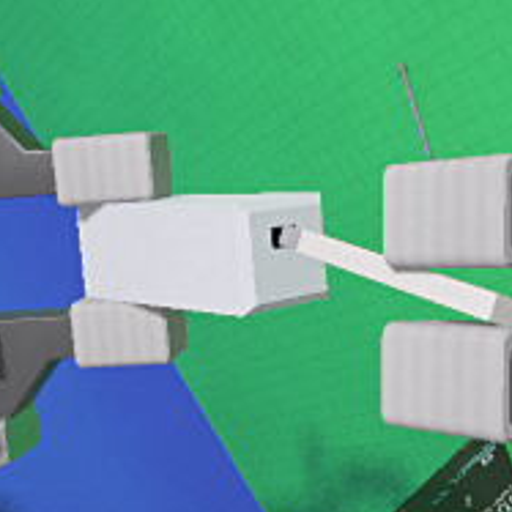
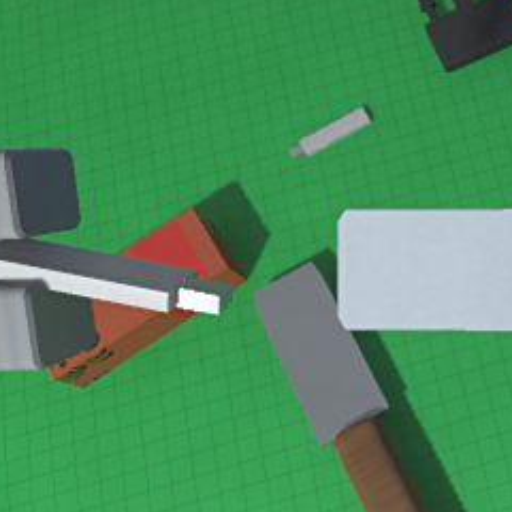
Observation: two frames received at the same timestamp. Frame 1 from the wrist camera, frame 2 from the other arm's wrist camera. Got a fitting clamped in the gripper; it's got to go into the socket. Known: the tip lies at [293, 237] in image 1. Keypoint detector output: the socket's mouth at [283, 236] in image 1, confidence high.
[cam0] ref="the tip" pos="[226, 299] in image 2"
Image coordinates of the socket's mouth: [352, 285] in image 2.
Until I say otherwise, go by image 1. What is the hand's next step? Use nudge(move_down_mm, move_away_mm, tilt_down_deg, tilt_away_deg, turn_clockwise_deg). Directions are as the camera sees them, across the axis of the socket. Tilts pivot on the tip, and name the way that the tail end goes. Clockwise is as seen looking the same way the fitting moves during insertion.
nudge(0.0, 9.6, -11, 1, -20)
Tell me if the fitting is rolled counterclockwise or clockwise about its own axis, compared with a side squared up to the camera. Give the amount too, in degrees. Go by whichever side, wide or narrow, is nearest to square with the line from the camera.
Can't tell exactly from this view: probably between 24.0 deg clockwise and 6.0 deg counterclockwise. I'd look again from closer, or from another side.
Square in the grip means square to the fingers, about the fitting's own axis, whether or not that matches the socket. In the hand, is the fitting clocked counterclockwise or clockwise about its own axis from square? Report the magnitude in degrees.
Can't tell exactly from this view: somewhere between 19.0 deg clockwise and 11.0 deg counterclockwise. I'd look again from closer, or from another side.
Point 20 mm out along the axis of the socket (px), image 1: [387, 239]
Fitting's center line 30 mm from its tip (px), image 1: [475, 300]
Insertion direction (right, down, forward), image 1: [-0.68, -0.05, 0.73]
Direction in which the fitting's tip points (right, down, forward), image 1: [-0.65, -0.24, 0.72]
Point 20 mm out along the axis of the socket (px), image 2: [211, 285]
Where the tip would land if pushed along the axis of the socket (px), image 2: [328, 299]
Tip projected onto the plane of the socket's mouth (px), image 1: [227, 235]
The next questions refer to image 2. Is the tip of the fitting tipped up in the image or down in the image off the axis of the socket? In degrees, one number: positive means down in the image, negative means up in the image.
+10.7
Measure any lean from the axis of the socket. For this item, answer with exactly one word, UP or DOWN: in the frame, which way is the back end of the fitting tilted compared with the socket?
UP
